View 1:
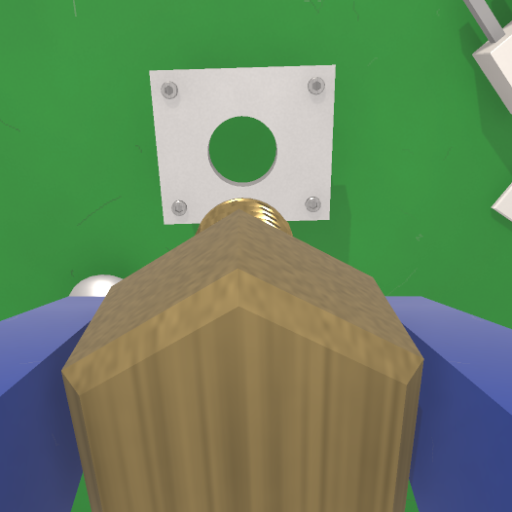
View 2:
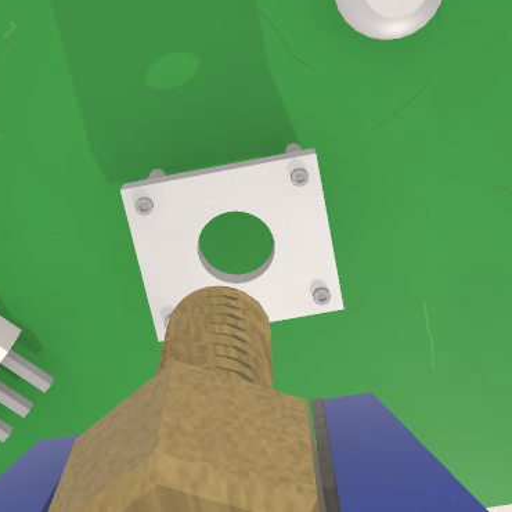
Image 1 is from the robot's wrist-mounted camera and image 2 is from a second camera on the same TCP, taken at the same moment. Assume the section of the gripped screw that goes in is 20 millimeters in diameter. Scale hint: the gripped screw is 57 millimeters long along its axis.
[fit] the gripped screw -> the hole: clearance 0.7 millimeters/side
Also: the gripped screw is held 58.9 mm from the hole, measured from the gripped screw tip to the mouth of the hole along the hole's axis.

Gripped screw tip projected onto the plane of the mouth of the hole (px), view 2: (229, 219)
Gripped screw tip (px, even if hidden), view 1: (243, 243)
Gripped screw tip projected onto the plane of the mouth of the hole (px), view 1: (244, 179)

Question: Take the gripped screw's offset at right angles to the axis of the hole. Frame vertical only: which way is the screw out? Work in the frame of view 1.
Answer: Toward the bottom

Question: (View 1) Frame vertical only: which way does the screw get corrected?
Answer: Toward the top
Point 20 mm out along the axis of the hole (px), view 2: (234, 280)

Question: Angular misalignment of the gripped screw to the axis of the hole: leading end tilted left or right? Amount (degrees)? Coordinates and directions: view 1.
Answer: 0°
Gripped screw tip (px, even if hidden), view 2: (219, 331)
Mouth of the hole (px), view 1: (242, 152)
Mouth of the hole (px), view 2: (236, 247)
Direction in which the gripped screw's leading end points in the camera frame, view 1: [-0.01, -0.38, 0.93]
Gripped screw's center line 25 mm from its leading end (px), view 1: (244, 300)
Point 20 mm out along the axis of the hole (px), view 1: (242, 164)

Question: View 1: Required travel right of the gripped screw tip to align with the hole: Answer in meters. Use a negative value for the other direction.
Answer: -0.0005
